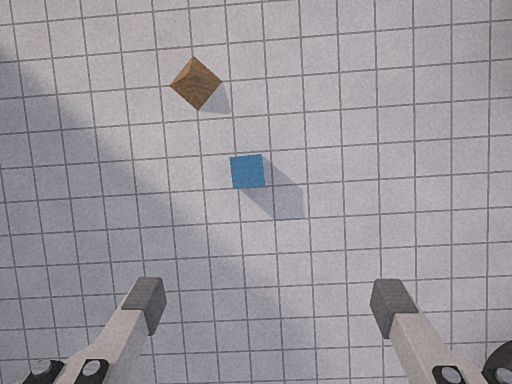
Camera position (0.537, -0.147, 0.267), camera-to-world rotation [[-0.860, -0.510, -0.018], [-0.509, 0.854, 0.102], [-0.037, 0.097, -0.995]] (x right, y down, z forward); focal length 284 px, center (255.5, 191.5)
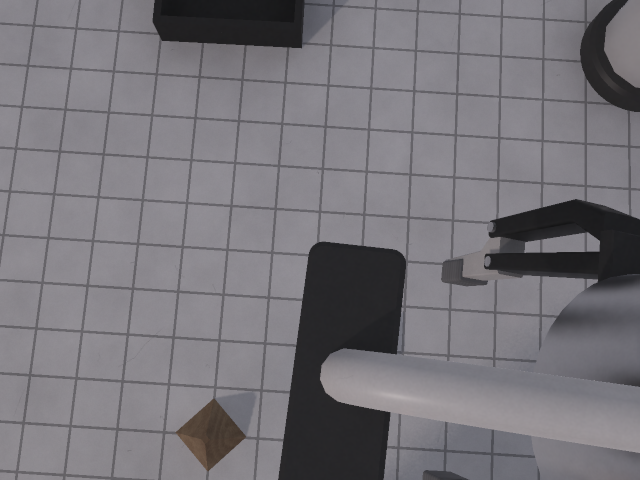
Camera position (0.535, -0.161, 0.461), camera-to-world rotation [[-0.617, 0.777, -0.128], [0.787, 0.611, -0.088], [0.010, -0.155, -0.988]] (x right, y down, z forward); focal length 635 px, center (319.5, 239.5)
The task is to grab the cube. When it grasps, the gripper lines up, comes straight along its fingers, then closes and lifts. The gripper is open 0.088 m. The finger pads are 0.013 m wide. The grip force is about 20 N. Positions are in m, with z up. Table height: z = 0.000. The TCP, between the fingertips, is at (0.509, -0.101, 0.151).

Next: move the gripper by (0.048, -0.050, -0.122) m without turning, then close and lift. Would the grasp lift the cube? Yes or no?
No
